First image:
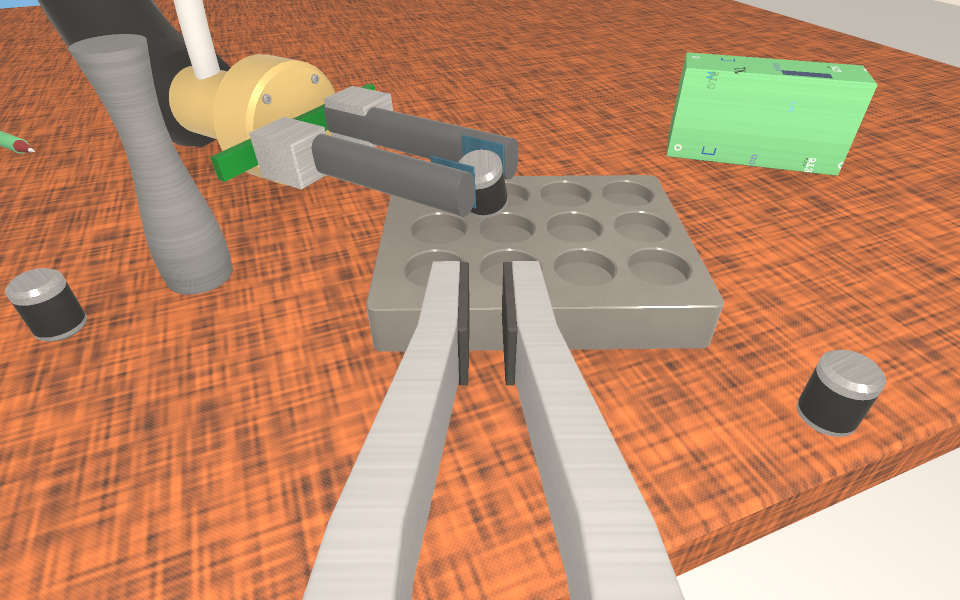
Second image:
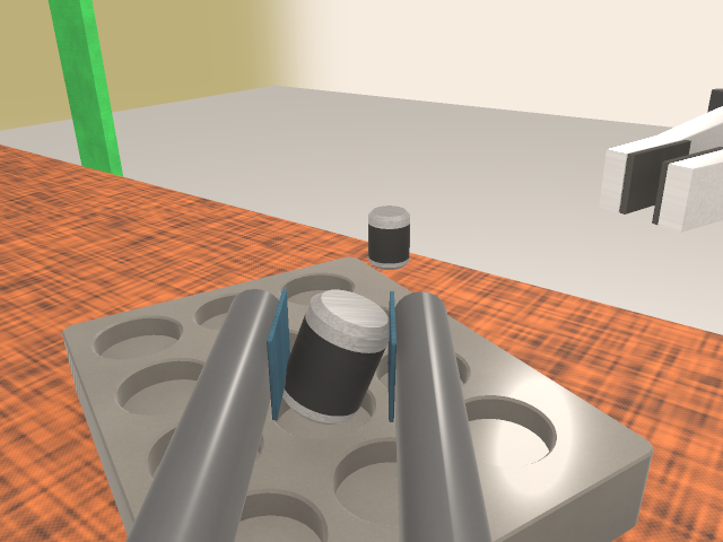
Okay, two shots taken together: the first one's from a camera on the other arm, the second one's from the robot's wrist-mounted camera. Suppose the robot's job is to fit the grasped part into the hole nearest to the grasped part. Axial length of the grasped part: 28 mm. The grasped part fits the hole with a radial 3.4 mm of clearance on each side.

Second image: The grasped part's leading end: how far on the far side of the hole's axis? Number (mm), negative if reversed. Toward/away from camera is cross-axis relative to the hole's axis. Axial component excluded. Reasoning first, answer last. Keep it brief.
The second image: leading end at (316, 402), hole at (323, 405)
The first image: leading end at (487, 204), hole at (506, 227)
Let g be the gap along the axis, d the offset away from the second image's camera, and s the offset to the right in the second image
s ≈ -1.7 mm
In the second image it looks 0.8 mm out along the axis: 0.81 g + 0.59 d = 0.8
In the first image it looks -9.7 mm across the axis (right is positive): 0.92 d - 0.39 s = -9.7
Solving: g = 9.2 mm, d = -11.3 mm
Final answer: -11.3
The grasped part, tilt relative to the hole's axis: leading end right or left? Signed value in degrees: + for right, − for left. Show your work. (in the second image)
Leading end at (316, 402)
20 mm back along its center line: (343, 335)
If it were straight, that would be at (313, 332)
The difference has a component of 30.4 px right
At about 4.21 px/mm, that's 30.4 / 4.21 = 7.2 mm
Its top leans asin(7.2 / 20) = 21° that way, so its leading end points left
Final answer: -21
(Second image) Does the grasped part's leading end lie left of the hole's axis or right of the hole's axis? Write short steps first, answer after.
Leading end at (316, 402), hole at (323, 405)
Gap along the axis ≈ 9.2 mm
Pushed straight in, it lands at (318, 431)
Its miss has a component of 6.5 px left
Scale that way ≈ 3.79 px/mm
Offset = 6.5 / 3.79 = 1.7 mm
Final answer: left
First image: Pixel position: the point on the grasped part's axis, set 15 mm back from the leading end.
(482, 183)
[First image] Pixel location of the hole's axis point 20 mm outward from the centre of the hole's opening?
(507, 190)
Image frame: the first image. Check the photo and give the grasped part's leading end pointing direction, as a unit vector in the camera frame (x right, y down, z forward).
[0.16, 0.51, 0.84]
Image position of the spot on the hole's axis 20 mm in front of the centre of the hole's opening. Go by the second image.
(320, 341)
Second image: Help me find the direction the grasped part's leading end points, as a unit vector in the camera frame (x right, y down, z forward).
[-0.35, 0.86, 0.36]
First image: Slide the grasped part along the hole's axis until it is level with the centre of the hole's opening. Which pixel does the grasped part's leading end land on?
(487, 220)
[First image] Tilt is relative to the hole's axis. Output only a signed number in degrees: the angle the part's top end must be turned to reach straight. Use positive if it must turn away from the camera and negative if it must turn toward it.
20
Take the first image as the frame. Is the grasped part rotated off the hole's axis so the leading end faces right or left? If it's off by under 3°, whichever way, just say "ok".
right
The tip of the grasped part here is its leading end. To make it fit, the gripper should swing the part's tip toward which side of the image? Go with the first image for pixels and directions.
Left
